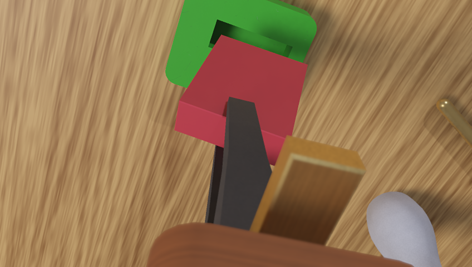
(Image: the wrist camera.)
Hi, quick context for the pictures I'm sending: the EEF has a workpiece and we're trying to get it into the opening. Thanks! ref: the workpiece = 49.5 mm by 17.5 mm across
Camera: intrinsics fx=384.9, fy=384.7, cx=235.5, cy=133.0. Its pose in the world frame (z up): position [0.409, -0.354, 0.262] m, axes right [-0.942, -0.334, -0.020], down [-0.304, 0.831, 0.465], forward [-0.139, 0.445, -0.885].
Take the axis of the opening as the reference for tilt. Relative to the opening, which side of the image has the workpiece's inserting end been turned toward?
Right
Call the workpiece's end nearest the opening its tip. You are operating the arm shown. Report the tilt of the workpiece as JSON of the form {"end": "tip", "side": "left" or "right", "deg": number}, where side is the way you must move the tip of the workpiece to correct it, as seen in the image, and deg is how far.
{"end": "tip", "side": "left", "deg": 14}
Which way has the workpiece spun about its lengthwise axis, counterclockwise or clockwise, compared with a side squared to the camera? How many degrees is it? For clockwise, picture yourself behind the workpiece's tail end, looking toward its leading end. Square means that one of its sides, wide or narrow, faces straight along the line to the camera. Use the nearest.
4° counterclockwise
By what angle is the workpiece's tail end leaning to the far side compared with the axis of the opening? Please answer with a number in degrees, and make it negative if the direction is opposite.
+11
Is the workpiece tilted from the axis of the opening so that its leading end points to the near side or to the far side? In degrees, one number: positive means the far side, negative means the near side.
-11
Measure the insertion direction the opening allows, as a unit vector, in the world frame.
[0.00, 0.00, -1.00]
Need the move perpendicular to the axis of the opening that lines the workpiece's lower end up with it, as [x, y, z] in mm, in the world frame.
[4.8, 1.5, 0.0]
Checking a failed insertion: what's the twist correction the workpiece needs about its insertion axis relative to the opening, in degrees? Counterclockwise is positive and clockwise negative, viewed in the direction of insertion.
-4°
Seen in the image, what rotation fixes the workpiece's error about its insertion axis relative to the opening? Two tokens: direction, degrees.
clockwise 4
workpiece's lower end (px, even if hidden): x=260, y=62
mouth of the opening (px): x=250, y=46
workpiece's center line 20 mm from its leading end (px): x=252, y=81
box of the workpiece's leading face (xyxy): [216, 35, 306, 88]
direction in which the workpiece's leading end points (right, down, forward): [0.25, -0.62, 0.74]
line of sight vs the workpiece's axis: 31°
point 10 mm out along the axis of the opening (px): x=250, y=51
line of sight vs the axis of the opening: 15°
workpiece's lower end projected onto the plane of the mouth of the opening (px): x=258, y=47
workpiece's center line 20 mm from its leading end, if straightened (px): x=261, y=74
